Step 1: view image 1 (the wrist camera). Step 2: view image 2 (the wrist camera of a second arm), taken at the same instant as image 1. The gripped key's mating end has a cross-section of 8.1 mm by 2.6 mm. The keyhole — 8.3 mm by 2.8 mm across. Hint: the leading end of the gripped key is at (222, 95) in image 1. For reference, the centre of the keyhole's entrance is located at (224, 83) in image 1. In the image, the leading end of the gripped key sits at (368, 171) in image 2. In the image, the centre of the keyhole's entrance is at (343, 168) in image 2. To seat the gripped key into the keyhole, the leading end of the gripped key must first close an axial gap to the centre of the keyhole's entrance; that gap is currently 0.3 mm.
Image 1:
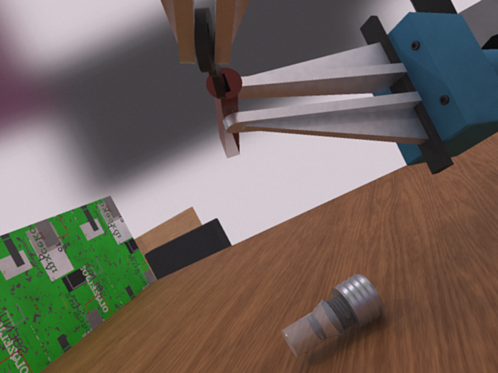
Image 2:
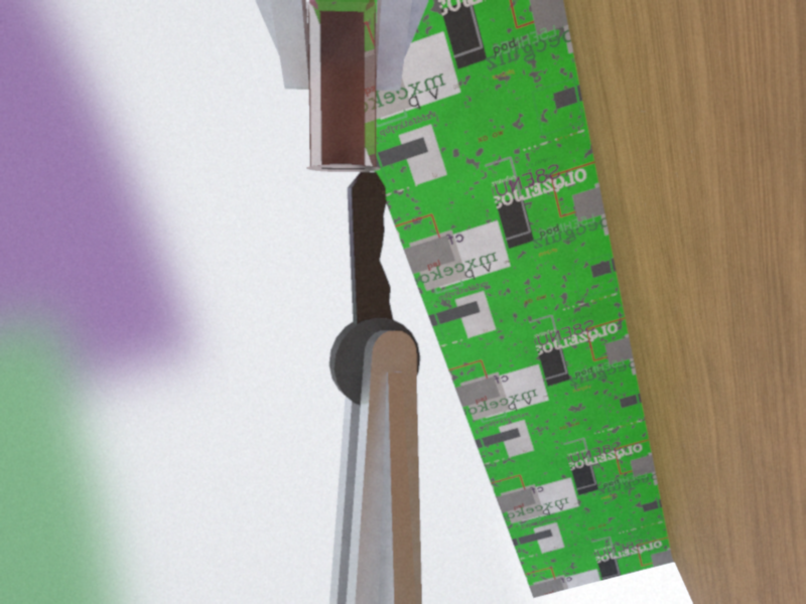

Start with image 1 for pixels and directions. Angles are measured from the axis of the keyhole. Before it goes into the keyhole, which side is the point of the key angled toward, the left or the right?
It's angled toward the right.

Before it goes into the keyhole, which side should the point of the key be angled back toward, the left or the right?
It should be angled back toward the left.

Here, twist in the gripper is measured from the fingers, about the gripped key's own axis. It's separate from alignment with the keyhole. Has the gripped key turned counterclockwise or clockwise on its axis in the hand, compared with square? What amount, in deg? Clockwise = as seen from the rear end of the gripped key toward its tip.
counterclockwise, 1 degree

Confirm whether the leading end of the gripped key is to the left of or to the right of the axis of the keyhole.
left

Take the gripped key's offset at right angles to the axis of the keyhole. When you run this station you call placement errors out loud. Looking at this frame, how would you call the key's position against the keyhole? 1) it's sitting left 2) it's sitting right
1

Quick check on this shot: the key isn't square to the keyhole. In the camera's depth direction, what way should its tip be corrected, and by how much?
Toward the camera, 3°

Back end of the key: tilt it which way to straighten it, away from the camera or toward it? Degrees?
Away from the camera, 3°

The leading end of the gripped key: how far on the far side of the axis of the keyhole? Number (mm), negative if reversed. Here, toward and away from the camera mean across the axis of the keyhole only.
-5

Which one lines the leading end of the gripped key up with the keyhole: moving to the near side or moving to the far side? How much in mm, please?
far side, 5 mm

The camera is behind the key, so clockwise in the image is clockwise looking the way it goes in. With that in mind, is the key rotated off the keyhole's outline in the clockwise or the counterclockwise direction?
It's rotated off in the clockwise direction.

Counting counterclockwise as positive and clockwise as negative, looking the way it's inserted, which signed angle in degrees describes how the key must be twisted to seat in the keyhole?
17°
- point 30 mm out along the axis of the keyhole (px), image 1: (220, 35)
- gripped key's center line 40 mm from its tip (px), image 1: (204, 37)
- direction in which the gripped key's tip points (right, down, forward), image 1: [0.08, 0.24, 0.97]
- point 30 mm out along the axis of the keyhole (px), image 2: (344, 324)
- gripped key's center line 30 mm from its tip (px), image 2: (373, 322)
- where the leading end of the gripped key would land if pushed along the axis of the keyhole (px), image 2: (368, 169)
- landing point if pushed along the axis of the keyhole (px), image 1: (222, 95)

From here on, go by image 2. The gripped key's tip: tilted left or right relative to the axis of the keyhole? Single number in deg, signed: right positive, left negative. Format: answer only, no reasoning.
-2

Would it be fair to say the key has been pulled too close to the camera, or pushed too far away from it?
pushed

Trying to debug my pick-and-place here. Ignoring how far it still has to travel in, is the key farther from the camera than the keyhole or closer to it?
Farther
